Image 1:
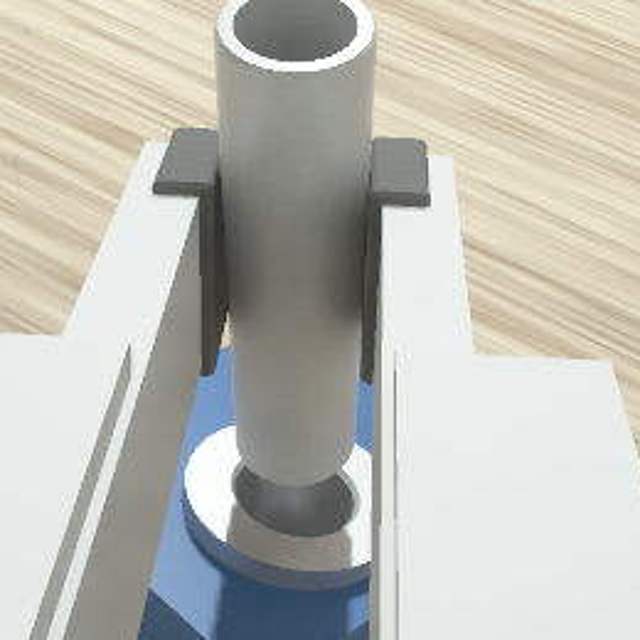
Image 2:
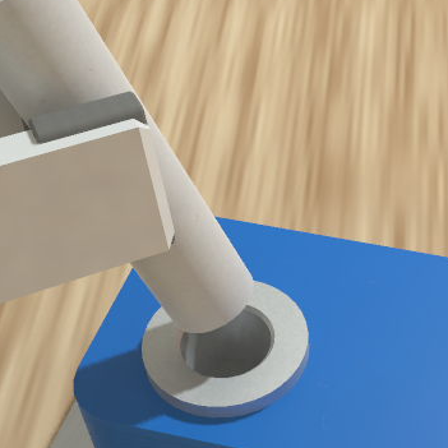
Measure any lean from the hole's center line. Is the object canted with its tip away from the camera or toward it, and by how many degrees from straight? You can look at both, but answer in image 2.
Tip toward the camera, 7.0°
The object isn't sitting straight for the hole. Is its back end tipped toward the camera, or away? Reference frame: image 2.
Away
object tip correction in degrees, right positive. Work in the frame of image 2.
-18.2
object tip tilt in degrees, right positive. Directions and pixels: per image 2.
18.2
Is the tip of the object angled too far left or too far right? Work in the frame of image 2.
Too far right
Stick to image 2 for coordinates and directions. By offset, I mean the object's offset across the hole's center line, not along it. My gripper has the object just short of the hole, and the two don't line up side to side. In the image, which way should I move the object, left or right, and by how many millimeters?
Right, 0.9 mm
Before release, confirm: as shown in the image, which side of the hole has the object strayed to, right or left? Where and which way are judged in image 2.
Left
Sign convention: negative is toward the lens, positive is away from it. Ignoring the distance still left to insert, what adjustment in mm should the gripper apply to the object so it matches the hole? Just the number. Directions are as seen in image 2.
-2.0
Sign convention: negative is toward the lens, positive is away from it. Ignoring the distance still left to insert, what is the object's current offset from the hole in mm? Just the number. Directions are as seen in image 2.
2.0
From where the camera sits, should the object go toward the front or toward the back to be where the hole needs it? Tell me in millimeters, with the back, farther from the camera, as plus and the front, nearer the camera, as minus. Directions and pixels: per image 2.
-2.0 mm
